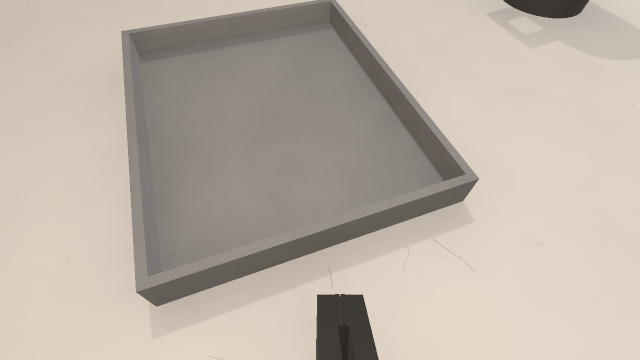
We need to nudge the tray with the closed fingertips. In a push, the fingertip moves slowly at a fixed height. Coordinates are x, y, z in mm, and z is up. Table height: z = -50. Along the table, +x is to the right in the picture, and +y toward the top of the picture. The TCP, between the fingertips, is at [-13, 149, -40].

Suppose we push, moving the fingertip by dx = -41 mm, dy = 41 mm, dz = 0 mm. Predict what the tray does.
It slides, and turns clockwise by about 10° (seen from above).

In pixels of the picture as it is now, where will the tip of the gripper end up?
[236, 215]
